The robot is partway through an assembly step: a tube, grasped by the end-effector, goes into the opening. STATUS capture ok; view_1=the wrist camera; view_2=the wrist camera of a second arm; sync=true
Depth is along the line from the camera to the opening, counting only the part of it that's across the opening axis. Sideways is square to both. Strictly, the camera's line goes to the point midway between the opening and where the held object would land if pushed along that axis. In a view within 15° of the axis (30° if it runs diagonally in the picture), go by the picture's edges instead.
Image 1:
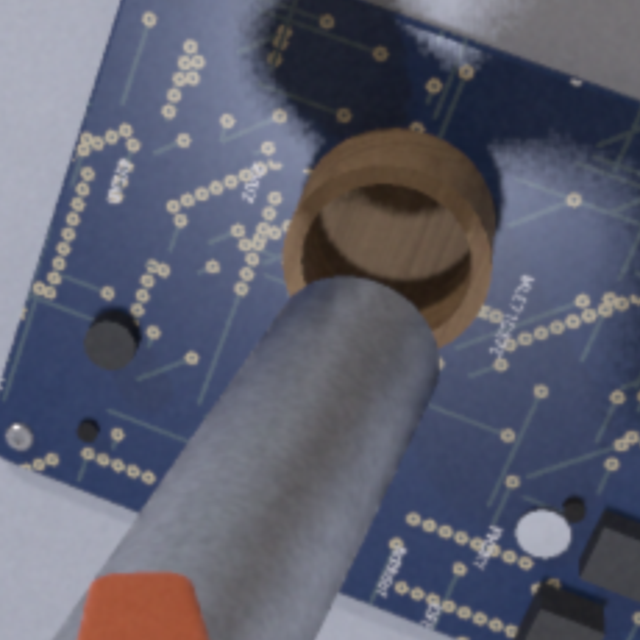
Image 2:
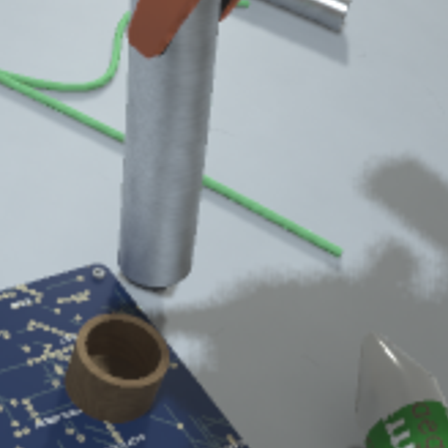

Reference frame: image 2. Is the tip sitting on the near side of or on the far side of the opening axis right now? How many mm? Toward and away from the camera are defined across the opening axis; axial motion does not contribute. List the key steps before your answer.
Image 2: tip at (154, 261), opening at (123, 349)
Image 1: tip at (354, 354), opening at (385, 264)
Let g be the gap along the axis, d the offset away from image 2's camera, and s the offset to the right in image 2
s ≈ -0.2 mm
In image 2 it looks 23.2 mm out along the axis: 0.69 g + 0.73 d = 23.2
In image 1 it looks 10.4 mm out along the axis: 0.36 g - 0.78 d - 0.51 s = 10.4
Solving: g = 32.0 mm, d = 1.6 mm
=> Far side, 1.6 mm
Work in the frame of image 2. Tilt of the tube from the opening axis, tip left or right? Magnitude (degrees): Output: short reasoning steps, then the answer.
Tip at (154, 261)
50 mm back along its center line: (169, 88)
If it were straight, that would be at (210, 97)
The difference has a component of 41.7 px left
At about 4.54 px/mm, that's 41.7 / 4.54 = 9.2 mm
Its rear end leans asin(9.2 / 50) = 11° that way, so its tip points right
=> Right, 11 degrees
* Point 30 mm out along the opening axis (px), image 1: (363, 359)
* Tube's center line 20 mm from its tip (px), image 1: (302, 445)
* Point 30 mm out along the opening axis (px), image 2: (151, 271)
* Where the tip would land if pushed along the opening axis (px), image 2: (124, 344)
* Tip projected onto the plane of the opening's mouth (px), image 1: (379, 254)
